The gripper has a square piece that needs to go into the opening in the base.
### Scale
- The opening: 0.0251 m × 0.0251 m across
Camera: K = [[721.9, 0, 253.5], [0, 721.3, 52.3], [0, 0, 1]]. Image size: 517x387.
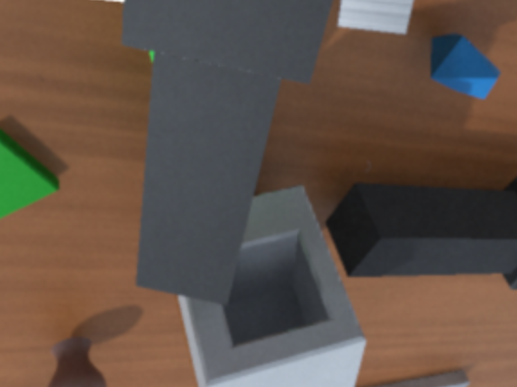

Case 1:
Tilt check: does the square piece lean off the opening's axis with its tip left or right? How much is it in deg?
8.3° left

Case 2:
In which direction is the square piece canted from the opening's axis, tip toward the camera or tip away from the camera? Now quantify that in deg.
2.6° toward

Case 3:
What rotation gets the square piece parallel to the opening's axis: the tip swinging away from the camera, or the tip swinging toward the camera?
away

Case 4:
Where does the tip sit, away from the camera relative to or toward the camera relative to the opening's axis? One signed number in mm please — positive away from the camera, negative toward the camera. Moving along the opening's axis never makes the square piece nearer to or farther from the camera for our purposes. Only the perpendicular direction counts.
1.5

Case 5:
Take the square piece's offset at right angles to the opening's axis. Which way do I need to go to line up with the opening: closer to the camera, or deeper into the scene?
Closer to the camera.

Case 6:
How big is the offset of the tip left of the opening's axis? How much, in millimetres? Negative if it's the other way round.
18.9

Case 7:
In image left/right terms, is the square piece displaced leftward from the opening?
Yes

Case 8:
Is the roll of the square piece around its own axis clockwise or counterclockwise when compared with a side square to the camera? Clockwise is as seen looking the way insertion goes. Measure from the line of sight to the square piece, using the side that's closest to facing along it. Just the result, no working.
clockwise

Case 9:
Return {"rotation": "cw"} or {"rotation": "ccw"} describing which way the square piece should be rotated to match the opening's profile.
{"rotation": "ccw"}

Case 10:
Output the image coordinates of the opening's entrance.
x=267, y=284

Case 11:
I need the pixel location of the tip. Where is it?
x=191, y=256

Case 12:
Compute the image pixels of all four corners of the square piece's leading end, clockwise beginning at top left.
x=158, y=211, x=241, y=228, x=227, y=305, x=135, y=286

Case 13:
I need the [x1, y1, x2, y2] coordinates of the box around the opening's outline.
[208, 232, 329, 343]

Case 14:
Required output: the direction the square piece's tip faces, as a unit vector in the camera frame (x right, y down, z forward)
[-0.15, 0.75, 0.65]

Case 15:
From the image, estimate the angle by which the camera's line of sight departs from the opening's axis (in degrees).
28.1

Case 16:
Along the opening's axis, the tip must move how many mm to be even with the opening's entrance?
13.3 mm

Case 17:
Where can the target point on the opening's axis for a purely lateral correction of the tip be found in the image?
x=268, y=258

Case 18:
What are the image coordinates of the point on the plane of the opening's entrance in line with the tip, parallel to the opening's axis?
x=193, y=282
